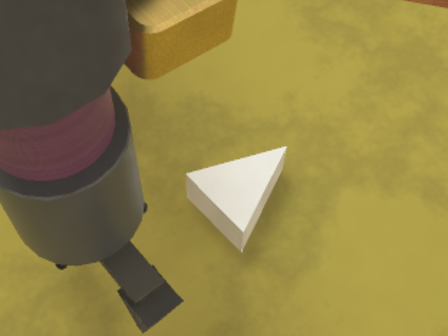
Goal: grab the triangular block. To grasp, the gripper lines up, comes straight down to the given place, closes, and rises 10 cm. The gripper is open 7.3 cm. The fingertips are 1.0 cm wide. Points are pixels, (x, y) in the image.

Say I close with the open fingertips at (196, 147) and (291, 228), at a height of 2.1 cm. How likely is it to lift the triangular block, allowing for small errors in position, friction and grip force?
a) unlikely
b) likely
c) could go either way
b
